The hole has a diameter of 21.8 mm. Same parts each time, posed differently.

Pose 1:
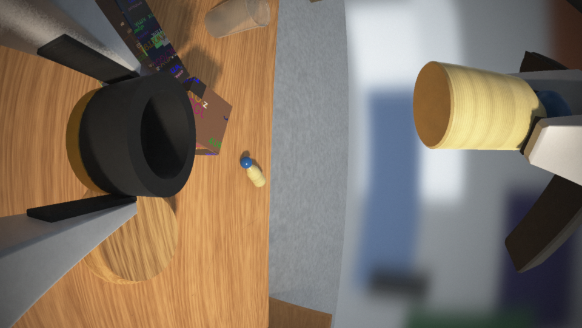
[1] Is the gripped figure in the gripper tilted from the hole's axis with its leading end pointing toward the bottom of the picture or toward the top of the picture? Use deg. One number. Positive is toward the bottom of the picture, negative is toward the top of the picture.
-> 0
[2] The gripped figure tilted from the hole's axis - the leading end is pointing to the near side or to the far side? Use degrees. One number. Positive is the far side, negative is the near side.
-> 0
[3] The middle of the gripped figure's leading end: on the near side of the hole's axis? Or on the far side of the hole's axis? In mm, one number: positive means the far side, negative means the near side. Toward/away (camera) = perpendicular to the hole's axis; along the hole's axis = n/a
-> -0.9
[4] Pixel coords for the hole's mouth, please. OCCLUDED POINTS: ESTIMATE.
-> (168, 134)
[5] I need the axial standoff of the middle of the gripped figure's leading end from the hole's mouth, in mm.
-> 60.3

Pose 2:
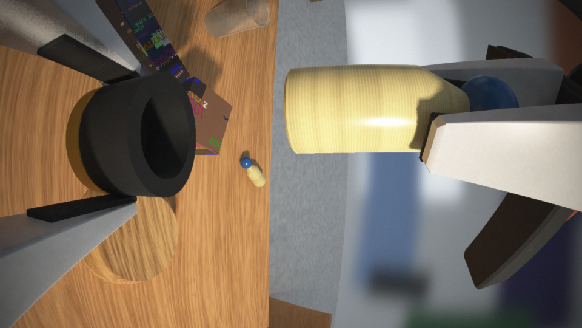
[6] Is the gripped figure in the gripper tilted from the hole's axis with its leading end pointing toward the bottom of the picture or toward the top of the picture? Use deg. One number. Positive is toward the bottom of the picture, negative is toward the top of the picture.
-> 1
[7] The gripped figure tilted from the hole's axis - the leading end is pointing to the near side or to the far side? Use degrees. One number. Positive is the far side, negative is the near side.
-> 8
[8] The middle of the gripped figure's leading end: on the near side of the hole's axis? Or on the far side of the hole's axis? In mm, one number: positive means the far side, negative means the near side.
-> 4.6
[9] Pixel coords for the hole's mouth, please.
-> (168, 134)
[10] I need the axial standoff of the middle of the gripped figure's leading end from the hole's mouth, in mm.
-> 30.2

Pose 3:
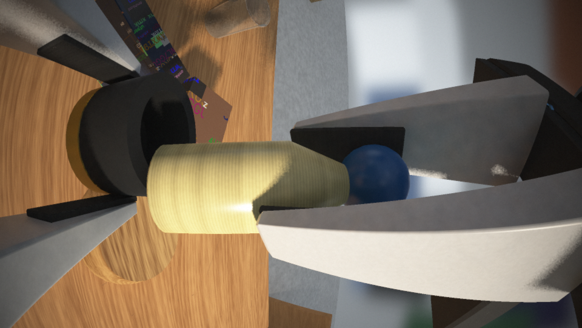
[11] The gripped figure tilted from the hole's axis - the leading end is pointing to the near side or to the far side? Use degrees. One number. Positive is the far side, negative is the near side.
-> -11
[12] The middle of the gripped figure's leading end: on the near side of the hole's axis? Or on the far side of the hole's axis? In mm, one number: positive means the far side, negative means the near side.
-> -4.6
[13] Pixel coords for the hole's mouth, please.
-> (168, 134)
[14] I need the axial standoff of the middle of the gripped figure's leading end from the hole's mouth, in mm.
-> 1.9

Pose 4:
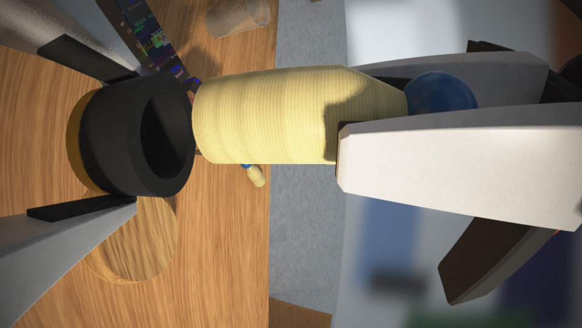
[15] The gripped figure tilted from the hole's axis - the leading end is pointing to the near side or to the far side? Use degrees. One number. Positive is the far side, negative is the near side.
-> 9
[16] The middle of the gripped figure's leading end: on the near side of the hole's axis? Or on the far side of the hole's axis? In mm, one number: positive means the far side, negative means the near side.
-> 0.6
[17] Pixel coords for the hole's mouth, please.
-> (168, 134)
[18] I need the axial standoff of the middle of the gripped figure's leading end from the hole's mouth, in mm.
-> 12.7

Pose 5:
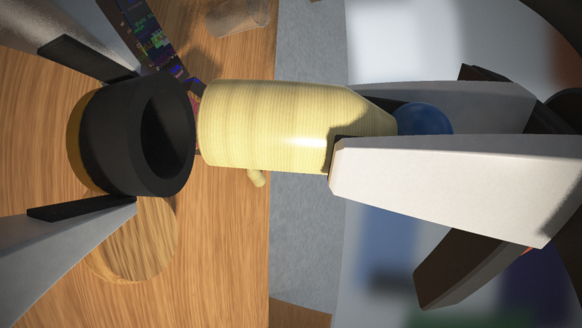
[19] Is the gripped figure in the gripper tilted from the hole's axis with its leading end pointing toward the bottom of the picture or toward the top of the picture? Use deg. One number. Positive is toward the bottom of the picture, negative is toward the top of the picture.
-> -6
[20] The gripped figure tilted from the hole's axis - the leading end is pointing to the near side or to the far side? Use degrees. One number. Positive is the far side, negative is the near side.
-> -3
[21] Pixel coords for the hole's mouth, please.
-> (168, 134)
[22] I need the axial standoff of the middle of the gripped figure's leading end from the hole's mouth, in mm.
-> 12.3

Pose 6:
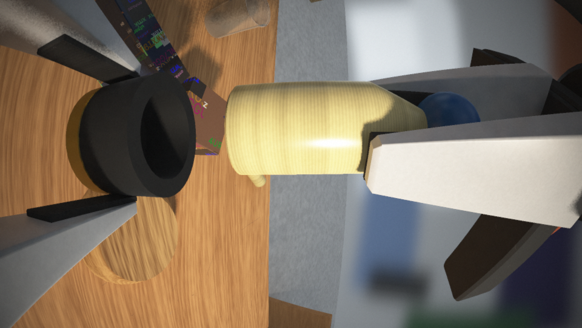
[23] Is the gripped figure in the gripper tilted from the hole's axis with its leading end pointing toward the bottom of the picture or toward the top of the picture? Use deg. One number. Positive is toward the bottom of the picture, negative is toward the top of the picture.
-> 0
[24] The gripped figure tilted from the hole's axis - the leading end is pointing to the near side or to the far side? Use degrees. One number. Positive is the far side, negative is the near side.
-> 0
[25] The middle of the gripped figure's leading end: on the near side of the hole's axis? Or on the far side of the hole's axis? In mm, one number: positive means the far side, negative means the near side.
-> 0.0
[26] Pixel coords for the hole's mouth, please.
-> (168, 134)
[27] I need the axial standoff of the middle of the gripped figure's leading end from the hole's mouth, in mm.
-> 18.4

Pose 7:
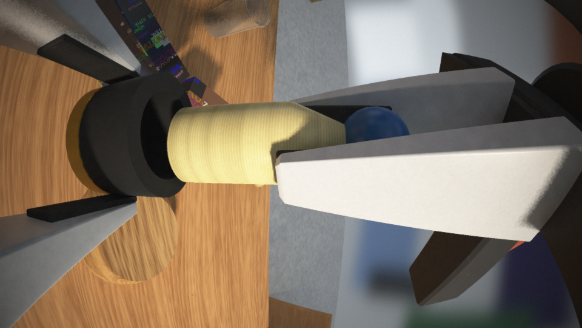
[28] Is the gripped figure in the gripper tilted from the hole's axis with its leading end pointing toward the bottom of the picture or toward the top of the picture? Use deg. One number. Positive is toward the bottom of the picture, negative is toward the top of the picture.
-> -1
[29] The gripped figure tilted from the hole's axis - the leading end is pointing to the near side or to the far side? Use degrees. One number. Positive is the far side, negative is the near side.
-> 1
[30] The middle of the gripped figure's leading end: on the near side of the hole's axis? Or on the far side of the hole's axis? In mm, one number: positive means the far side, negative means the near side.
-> 5.9
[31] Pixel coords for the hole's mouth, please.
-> (168, 134)
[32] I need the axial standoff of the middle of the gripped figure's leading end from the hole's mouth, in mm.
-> 1.8
